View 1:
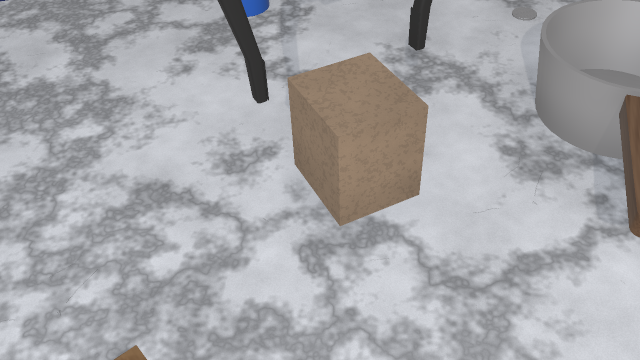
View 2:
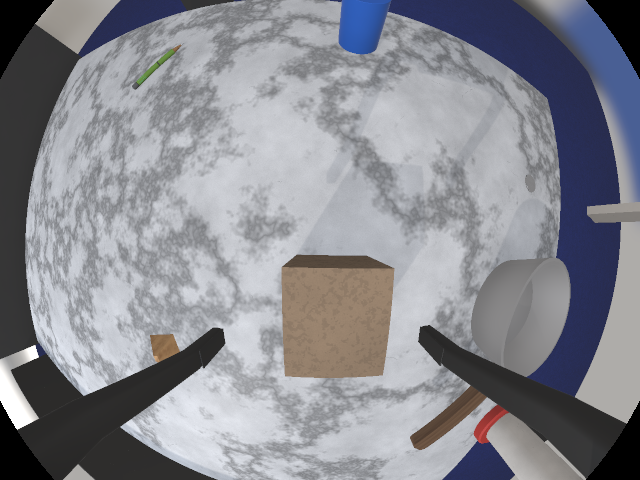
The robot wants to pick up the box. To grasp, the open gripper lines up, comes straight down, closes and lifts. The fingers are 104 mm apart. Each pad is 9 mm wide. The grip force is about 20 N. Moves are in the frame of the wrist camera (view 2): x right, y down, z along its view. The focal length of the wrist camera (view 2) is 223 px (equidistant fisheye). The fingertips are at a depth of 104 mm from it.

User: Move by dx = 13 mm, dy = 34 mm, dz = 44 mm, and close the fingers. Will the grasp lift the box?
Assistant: Yes.

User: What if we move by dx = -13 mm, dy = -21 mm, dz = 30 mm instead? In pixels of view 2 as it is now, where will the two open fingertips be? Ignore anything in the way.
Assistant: [222, 286] and [383, 286]

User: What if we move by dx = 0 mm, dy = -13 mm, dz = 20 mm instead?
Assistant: [235, 303] and [408, 301]
